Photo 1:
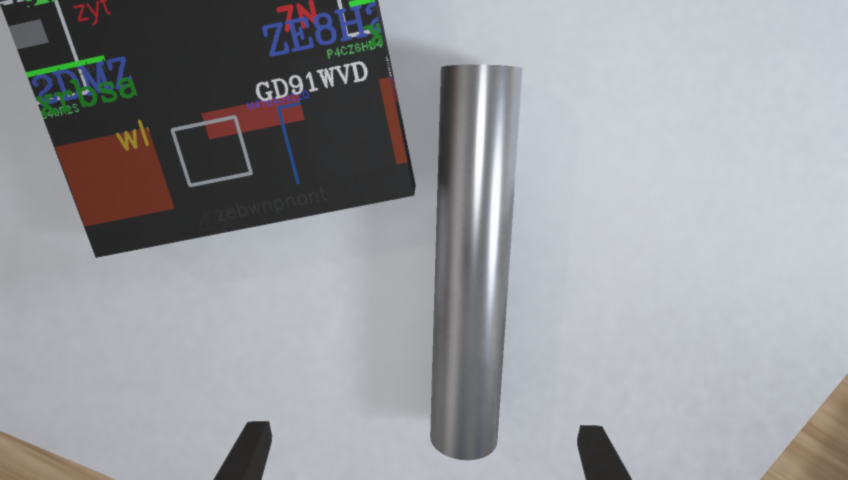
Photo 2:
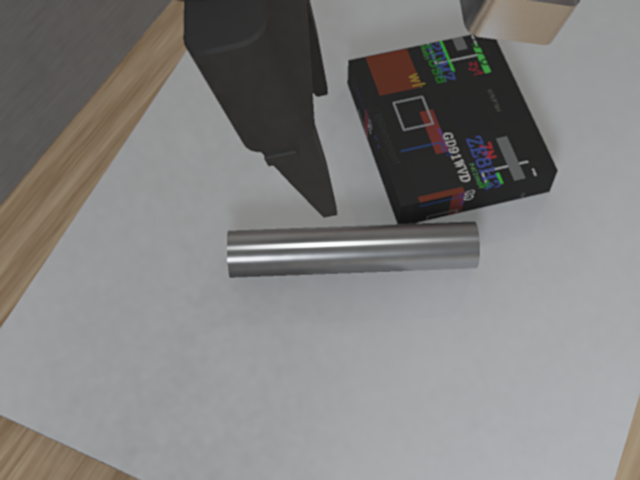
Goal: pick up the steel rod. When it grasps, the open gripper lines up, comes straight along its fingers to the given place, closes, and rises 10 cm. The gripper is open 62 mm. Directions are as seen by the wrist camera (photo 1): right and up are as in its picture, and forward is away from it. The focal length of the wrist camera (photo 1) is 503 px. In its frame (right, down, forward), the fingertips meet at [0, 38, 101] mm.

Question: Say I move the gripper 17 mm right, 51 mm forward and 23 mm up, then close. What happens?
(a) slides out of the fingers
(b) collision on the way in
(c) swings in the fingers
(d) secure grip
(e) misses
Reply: a

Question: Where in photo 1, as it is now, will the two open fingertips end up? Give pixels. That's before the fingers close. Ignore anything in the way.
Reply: [377, 288] and [582, 290]

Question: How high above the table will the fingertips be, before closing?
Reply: 22 mm
